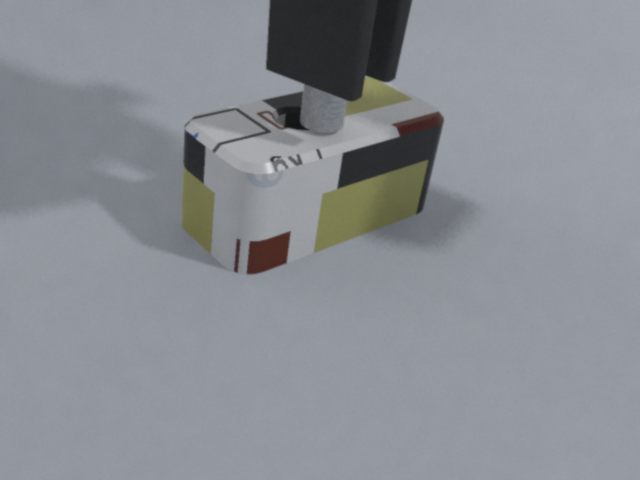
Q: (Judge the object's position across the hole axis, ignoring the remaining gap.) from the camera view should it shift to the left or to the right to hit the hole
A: to the left
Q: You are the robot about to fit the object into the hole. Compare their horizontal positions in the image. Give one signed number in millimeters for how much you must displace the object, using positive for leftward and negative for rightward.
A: +5.7 mm
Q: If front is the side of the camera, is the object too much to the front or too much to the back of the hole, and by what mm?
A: Too much to the front, 3.4 mm.
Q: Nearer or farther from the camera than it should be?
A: nearer
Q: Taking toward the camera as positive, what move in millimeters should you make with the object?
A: -3.4 mm
